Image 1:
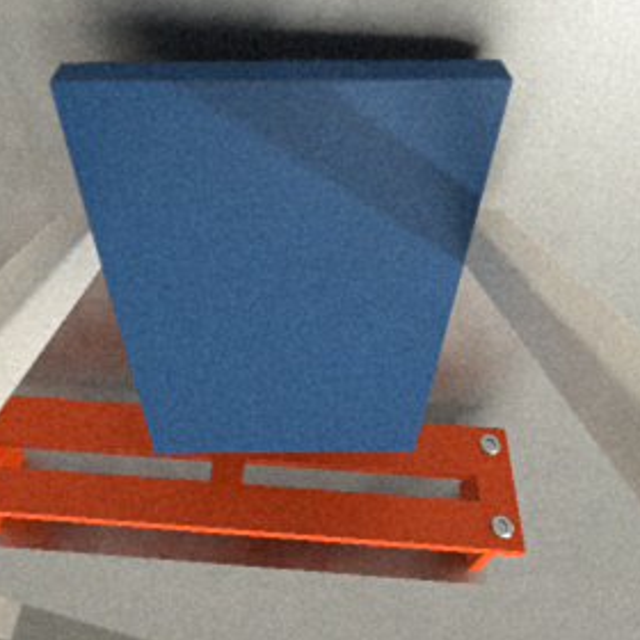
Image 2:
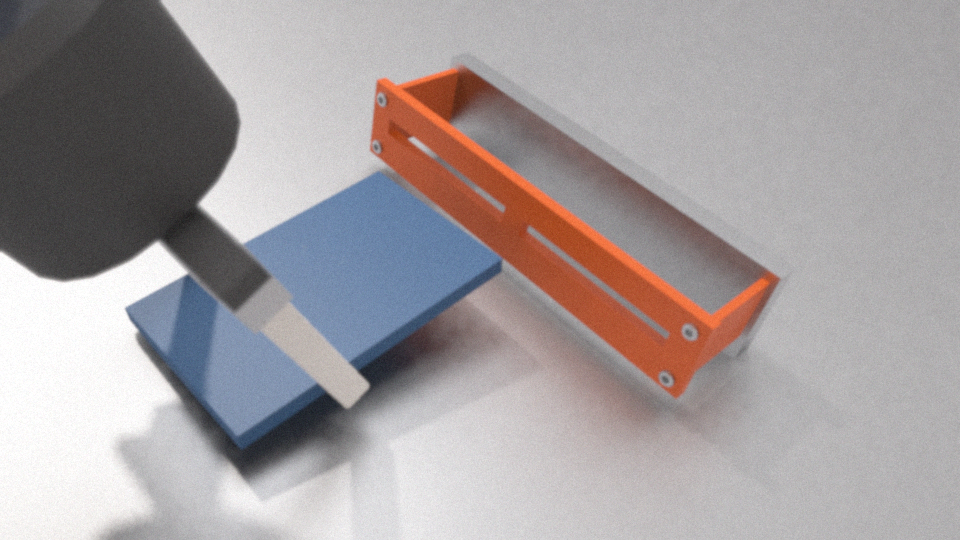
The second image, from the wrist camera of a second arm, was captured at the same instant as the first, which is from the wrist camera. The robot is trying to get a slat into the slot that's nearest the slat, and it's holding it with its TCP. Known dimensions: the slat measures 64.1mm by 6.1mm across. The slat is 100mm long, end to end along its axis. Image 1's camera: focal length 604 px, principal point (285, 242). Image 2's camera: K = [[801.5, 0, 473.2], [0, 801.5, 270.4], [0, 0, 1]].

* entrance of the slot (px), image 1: (359, 479)
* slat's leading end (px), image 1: (284, 441)
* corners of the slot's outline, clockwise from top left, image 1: (243, 458), (476, 475), (480, 501), (240, 483)
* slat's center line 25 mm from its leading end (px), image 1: (283, 382)
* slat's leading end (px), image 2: (437, 218)
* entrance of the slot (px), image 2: (443, 168)
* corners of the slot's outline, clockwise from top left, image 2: (389, 118), (505, 207), (501, 222), (388, 133)
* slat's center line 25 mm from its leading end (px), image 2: (381, 252)
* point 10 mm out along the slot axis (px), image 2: (423, 176)
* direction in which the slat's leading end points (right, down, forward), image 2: [0.72, -0.48, 0.50]
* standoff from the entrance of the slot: 21 mm
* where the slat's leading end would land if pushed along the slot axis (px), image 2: (480, 199)
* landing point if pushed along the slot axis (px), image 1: (284, 470)
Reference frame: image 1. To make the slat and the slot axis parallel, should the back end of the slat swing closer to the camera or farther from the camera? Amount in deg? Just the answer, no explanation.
8.4 degrees closer
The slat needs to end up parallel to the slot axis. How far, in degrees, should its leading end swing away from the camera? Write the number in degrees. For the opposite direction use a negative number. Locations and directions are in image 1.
8.4
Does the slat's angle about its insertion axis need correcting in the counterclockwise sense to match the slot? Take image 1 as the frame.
No.
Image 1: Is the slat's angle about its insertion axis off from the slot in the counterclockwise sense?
Yes.
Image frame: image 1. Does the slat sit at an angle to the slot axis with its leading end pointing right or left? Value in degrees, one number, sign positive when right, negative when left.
1.7
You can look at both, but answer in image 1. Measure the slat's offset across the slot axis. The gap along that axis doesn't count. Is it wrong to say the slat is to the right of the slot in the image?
Yes
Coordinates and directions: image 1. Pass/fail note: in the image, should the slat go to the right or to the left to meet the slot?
To the right
